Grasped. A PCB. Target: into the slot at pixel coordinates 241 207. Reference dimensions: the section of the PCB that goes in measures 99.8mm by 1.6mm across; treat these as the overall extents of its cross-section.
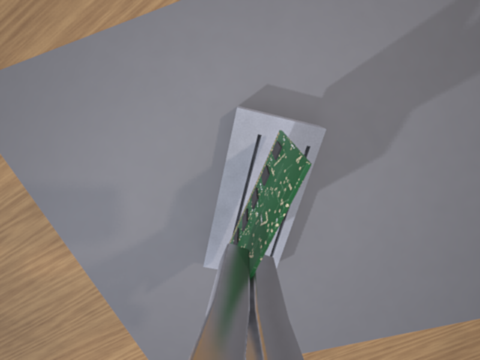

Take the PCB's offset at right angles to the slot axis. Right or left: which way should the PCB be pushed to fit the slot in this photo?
It should be pushed to the left.

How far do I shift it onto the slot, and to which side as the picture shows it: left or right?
3.9 mm to the left

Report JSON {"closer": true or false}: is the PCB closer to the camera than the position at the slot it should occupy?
{"closer": true}

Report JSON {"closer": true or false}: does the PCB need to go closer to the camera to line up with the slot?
{"closer": false}

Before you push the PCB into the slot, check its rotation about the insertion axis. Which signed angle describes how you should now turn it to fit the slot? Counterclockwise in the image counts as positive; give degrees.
+8°

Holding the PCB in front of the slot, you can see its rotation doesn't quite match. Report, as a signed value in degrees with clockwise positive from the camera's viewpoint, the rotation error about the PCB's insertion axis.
+8 degrees
